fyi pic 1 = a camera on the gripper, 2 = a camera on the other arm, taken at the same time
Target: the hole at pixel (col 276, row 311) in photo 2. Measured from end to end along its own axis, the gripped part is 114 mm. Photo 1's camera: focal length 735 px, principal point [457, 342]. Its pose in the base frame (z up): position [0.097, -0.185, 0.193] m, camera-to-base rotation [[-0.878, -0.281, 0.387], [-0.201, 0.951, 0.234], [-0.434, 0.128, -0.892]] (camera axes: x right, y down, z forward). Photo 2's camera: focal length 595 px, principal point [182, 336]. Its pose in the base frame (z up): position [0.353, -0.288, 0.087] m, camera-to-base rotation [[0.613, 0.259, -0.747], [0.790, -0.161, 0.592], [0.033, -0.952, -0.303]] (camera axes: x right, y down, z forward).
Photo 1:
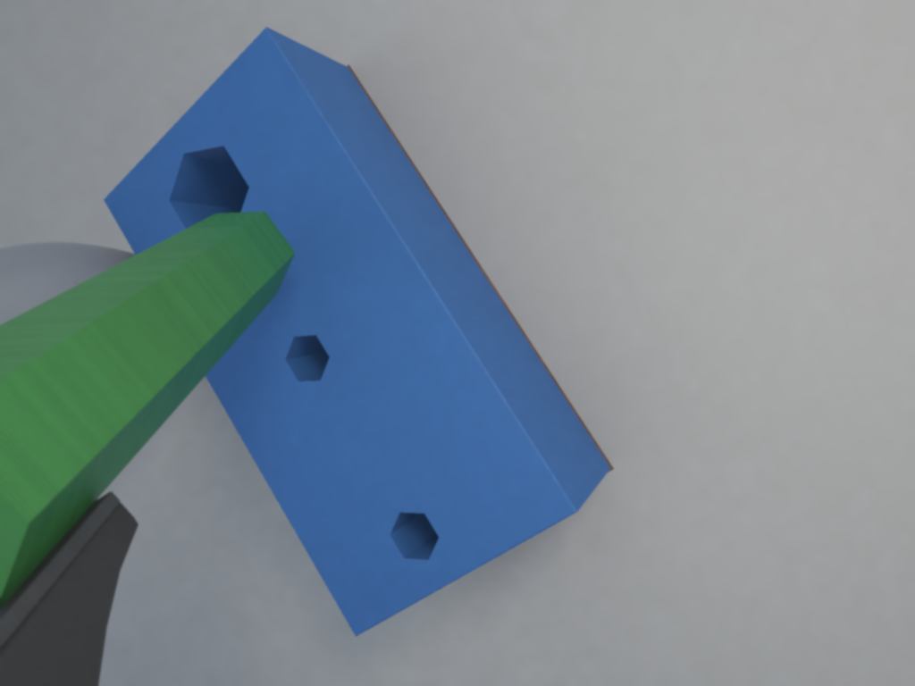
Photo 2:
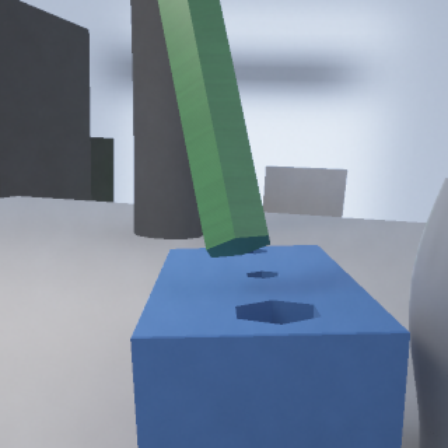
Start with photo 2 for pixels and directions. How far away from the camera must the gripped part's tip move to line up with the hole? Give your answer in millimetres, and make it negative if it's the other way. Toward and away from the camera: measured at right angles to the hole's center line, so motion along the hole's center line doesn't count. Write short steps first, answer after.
Photo 2: tip at [239, 247], hole at [276, 311]
Photo 1: tip at [246, 254], hole at [208, 194]
Let g be the gap along the axis, d the offset away from photo 2's camera, and s the offset to the right in photo 2
s ≈ -11.3 mm
In photo 2 it looks 20.8 mm out along the axis: 0.96 g + 0.26 d + 0.01 s = 20.8
In photo 1 it looks 12.8 mm across the axis (down is positive): 0.77 d + 0.64 s = 12.8
Solving: g = 14.7 mm, d = 26.0 mm
=> -26.0
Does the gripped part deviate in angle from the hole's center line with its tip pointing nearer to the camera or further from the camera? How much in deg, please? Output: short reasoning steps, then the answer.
If it were straight, the gripped part would be seen about 81° from end-on
It's seen about 105° from end-on
Its tail end leans 105 - 81 = 24° further from the camera, so its tip points nearer to the camera
=> 24° nearer
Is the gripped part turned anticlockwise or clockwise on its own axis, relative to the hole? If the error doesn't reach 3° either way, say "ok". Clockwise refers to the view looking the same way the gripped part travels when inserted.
Clockwise
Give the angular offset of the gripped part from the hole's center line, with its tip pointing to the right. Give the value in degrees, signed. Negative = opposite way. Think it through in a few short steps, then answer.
Tip at [239, 247]
50 mm back along its center line: [210, 103]
If it were straight, that would be at [237, 79]
The difference has a component of 30.7 px to the left
At about 3.17 px/mm, that's 30.7 / 3.17 = 9.7 mm
Its tail end leans asin(9.7 / 50) = 11° that way, so its tip points to the right
=> 11
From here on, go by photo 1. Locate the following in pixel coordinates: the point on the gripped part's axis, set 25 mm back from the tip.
[213, 281]
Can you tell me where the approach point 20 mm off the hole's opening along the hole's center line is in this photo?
[150, 186]
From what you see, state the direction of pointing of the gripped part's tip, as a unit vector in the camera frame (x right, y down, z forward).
[0.00, -0.33, 0.94]
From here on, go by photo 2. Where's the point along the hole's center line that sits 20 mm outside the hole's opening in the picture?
[277, 241]
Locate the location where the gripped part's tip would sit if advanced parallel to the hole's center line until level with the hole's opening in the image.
[239, 290]
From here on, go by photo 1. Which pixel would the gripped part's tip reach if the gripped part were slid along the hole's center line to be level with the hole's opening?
[283, 256]
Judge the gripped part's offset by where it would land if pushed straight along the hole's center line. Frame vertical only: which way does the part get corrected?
Toward the top
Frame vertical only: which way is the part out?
Toward the bottom
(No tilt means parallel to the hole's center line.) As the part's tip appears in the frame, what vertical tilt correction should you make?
Tip tilted down
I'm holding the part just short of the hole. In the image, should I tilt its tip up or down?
Down
